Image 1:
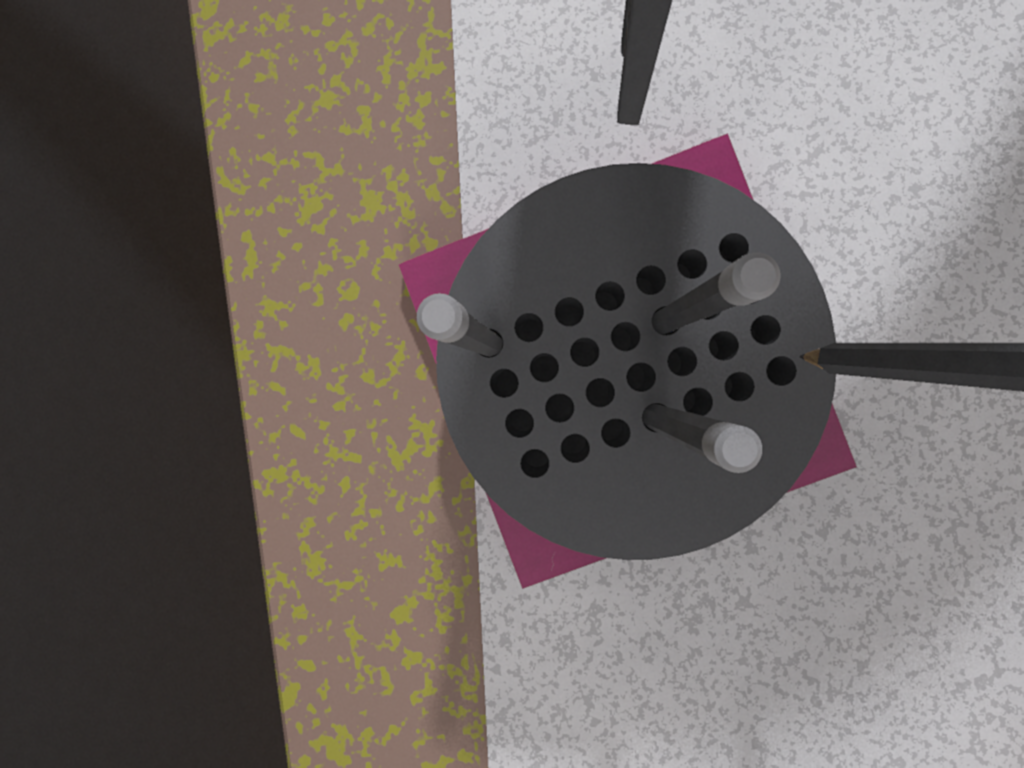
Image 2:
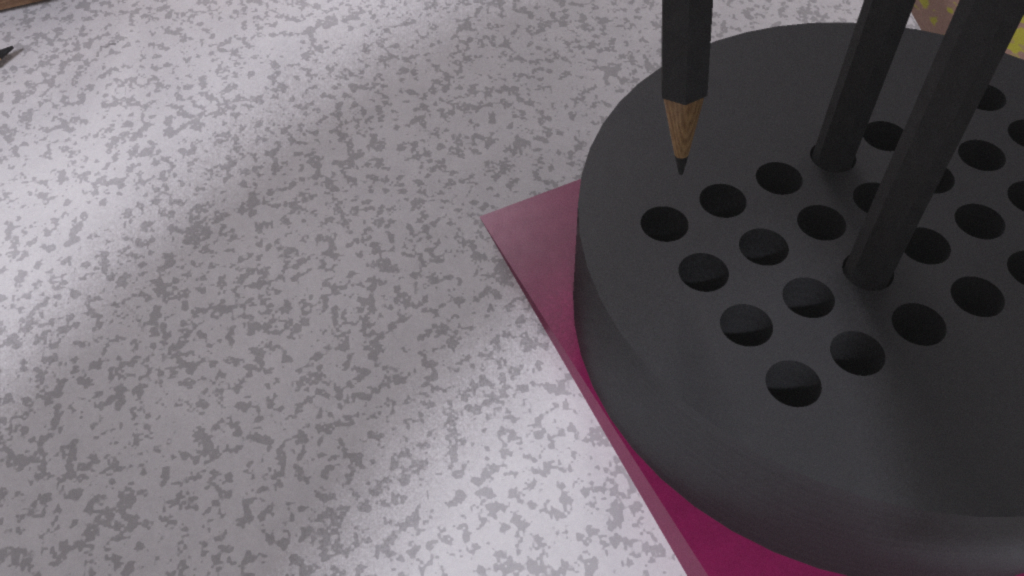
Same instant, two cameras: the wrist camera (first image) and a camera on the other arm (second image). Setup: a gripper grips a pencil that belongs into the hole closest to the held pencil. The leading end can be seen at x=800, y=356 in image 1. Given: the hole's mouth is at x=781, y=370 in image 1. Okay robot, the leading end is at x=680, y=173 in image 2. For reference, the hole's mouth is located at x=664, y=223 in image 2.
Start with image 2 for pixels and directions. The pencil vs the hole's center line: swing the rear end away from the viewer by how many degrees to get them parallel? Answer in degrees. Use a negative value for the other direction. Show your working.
If it were straight, the pencil would be seen about 46° from end-on
It's seen about 47° from end-on
Its rear end leans 47 - 46 = 1° away from the viewer, so its leading end points toward the viewer
Final answer: -1
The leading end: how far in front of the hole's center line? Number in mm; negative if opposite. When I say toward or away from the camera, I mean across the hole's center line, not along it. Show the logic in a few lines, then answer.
Image 2: leading end at x=680, y=173, hole at x=664, y=223
Image 1: leading end at x=800, y=356, hole at x=781, y=370
Let g be the gap along the axis, d the offset away from image 2's camera, and s the offset to the right in image 2
s ≈ 1.2 mm
In image 2 it looks 8.2 mm out along the axis: 0.68 g + 0.74 d = 8.2
In image 1 it looks -3.4 mm across the axis (down is positive): 0.94 d - 0.34 s = -3.4
Solving: g = 15.5 mm, d = -3.2 mm
Final answer: 3.2
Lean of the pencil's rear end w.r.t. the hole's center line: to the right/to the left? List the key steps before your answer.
Leading end at x=680, y=173
20 mm back along its center line: x=684, y=67
If it were straight, that would be at x=699, y=70
The difference has a component of 15.0 px to the left
At about 7.28 px/mm, that's 15.0 / 7.28 = 2.1 mm
Its rear end leans asin(2.1 / 20) = 6° that way, so its leading end points to the right
Final answer: left
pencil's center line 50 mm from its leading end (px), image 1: x=922, y=362
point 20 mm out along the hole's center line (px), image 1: x=807, y=370
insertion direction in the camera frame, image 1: [0.06, -0.01, 1.00]
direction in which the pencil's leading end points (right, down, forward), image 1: [-0.03, -0.06, 1.00]
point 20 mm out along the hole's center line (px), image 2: x=679, y=137
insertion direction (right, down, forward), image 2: [0.02, 0.61, 0.79]
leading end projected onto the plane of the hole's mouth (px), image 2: x=669, y=238
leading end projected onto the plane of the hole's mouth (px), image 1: x=781, y=358
